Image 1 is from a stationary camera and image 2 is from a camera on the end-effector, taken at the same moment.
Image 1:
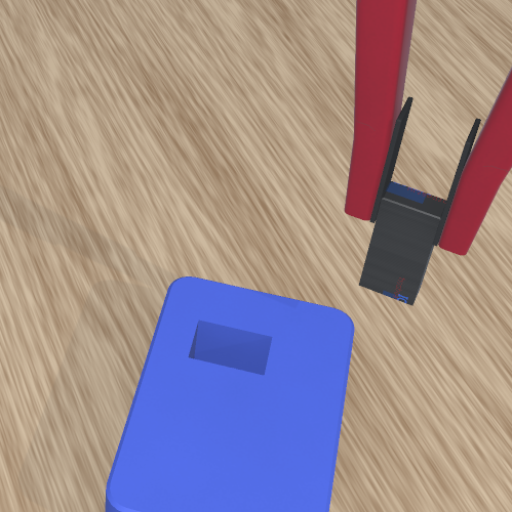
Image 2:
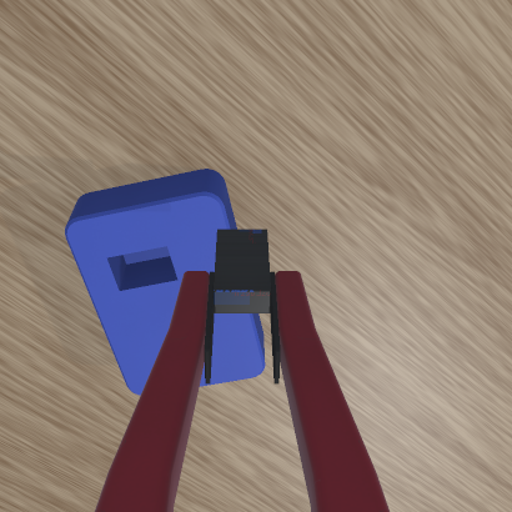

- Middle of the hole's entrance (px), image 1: (230, 347)
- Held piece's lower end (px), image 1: (389, 287)
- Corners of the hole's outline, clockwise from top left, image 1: (198, 319), (272, 336), (264, 375), (188, 357)
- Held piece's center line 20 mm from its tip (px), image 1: (403, 239)
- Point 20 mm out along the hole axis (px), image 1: (237, 303)
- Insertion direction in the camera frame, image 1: [-0.01, 0.74, 0.67]
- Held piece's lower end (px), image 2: (242, 239)
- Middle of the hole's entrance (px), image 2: (142, 269)
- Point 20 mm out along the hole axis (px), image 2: (135, 300)
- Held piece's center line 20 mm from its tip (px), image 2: (242, 272)
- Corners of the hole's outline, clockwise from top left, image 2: (106, 257), (167, 246), (177, 280), (119, 291)
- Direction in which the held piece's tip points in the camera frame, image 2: [0.00, -0.56, 0.83]
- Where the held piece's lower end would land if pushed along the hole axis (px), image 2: (242, 207)
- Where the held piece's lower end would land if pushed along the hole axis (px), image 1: (374, 336)
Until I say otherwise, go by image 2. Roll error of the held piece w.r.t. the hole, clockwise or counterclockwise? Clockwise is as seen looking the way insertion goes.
Clockwise
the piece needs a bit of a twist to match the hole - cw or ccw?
ccw
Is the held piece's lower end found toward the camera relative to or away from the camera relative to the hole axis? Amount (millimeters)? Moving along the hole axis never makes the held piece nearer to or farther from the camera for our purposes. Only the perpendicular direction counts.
29.9 mm toward
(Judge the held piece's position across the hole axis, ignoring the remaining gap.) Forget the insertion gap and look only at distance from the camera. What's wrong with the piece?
Too close to the camera.
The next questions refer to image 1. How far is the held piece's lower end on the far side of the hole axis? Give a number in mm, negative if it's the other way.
17.7
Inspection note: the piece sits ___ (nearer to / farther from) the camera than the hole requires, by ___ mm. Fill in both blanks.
Farther from, 17.7 mm
